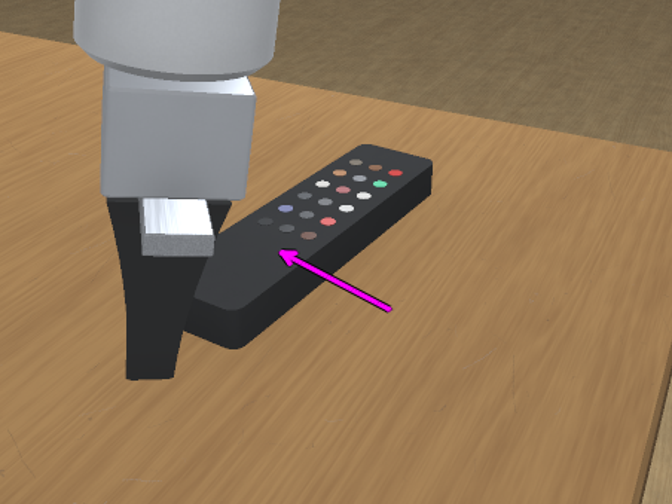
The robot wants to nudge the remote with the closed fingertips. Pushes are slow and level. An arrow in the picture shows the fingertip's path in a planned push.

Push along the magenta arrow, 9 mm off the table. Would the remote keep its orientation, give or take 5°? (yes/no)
no
